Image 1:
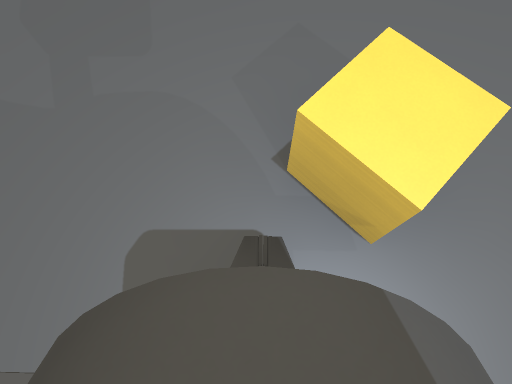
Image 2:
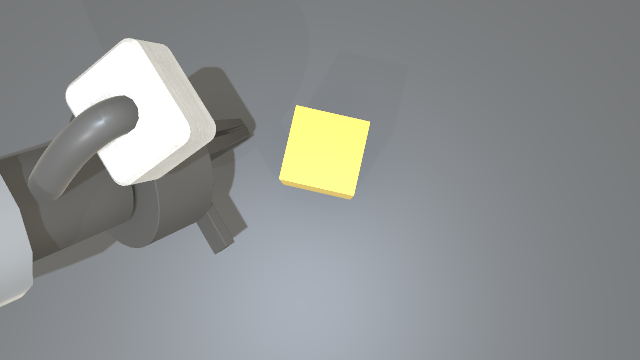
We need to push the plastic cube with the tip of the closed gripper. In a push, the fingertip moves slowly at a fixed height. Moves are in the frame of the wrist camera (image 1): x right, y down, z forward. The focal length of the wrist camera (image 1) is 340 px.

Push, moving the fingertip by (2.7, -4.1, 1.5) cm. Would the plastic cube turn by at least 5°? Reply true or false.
true

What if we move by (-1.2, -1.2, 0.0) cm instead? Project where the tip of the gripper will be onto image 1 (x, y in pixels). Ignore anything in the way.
(225, 202)

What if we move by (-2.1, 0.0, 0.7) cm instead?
(200, 239)
